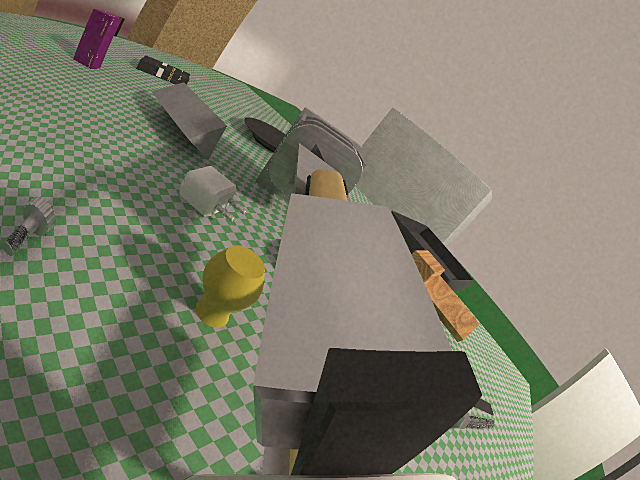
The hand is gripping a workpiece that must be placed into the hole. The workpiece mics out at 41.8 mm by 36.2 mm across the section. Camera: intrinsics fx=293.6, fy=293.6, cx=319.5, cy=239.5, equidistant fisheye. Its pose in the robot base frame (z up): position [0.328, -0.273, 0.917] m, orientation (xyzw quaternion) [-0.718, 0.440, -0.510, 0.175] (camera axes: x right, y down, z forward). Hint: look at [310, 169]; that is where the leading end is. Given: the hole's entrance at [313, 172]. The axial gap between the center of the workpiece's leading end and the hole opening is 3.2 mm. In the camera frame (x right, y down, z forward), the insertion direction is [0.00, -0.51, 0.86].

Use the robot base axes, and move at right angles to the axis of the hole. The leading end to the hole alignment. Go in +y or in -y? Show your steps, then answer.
Move right ≈ 2.5 mm, along [0.10, -0.85, 0.51]
Move away from the camera ≈ 3.3 mm, along [0.06, -0.51, -0.86]
y: 2.5 × -0.85 + 3.3 × -0.51 = -3.8 mm
=> -y

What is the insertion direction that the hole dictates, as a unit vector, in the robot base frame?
[0.99, 0.12, 0.00]

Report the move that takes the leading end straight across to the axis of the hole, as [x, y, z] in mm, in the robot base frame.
[0.4, -3.8, -1.6]

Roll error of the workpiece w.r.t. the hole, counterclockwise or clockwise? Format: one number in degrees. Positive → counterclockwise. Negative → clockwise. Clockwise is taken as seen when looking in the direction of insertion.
27

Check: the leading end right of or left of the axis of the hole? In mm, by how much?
left, 2.5 mm

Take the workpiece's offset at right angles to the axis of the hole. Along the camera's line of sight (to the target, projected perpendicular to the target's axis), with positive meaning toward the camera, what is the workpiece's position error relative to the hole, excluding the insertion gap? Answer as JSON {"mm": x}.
{"mm": 3.3}

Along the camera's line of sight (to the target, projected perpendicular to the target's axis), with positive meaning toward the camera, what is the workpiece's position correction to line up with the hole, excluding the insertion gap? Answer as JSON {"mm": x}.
{"mm": -3.3}

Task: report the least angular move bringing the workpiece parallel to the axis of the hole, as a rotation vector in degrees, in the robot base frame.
[0, -3, -1]

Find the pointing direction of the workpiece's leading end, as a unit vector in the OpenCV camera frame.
[-0.05, -0.49, 0.87]

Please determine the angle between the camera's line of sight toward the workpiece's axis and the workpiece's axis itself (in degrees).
15°

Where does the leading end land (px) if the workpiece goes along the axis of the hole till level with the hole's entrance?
[310, 168]

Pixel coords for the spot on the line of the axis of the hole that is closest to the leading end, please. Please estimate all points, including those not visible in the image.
[313, 173]
